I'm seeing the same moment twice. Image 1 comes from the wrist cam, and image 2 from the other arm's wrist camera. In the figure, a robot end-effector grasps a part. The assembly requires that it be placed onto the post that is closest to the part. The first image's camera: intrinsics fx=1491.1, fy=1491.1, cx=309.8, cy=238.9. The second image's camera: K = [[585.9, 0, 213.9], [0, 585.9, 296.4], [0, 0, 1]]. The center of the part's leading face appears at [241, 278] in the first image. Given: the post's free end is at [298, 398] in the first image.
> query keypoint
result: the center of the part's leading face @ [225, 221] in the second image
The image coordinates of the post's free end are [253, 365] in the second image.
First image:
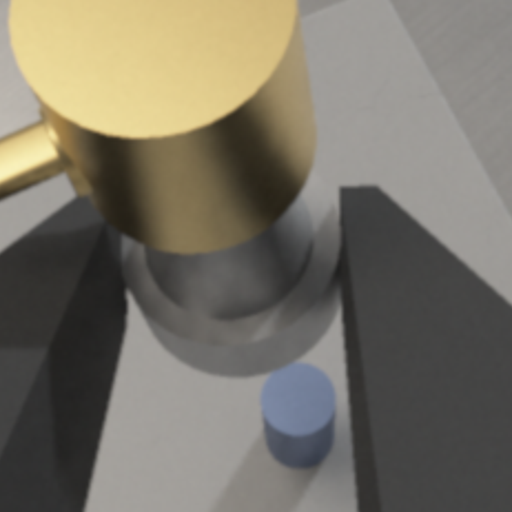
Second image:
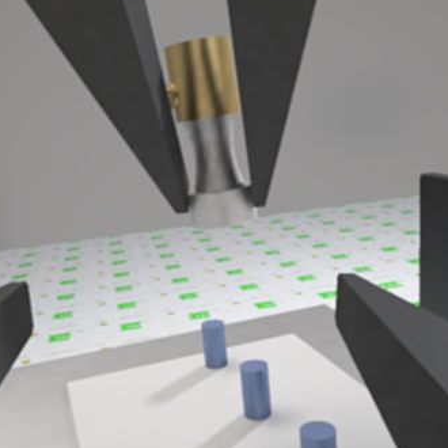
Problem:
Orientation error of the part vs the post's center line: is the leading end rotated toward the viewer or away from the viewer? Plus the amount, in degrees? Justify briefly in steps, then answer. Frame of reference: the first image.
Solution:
If it were straight, the part would be seen about 21° from end-on
It's seen about 21° from end-on
Its upper end leans 21 - 21 = 0°
=> 0°
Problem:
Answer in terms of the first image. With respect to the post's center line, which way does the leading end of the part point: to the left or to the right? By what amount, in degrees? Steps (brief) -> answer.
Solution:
Leading end at [241, 278]
50 mm back along its center line: [164, 43]
If it were straight, that would be at [209, 37]
The difference has a component of 45.3 px to the left
At about 13.66 px/mm, that's 45.3 / 13.66 = 3.3 mm
Its upper end leans asin(3.3 / 50) = 4° that way, so its leading end points to the right
=> 4° right
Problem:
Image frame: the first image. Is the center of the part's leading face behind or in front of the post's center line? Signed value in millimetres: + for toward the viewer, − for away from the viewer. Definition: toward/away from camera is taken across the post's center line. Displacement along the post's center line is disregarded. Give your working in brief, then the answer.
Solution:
The first image: leading end at [241, 278], post at [298, 398]
The second image: leading end at [225, 221], post at [253, 365]
Let g be the gap along the axis, d the offset away from the first image's camera, and s the offset to the right in the first image
s ≈ -5.5 mm
In the first image it looks 12.8 mm out along the axis: 0.28 g + 0.96 d + 0.05 s = 12.8
In the second image it looks 48.0 mm out along the axis: 0.91 g + 0.42 d = 48.0
Solving: g = 53.7 mm, d = -2.0 mm
=> 2.0
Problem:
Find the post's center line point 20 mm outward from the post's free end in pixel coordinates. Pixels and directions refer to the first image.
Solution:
[296, 354]
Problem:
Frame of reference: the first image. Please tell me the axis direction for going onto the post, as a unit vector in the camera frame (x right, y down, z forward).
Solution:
[0.00, 0.38, 0.93]
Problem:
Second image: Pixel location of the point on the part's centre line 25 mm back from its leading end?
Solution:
[212, 144]
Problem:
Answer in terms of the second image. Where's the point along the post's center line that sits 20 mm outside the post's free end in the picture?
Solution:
[249, 313]
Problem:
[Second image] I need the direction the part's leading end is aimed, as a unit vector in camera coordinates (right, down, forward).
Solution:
[0.16, 0.94, 0.30]
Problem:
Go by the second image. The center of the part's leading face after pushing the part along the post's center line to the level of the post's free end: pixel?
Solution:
[238, 368]
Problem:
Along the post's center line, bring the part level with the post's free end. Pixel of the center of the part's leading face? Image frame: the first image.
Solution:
[259, 416]
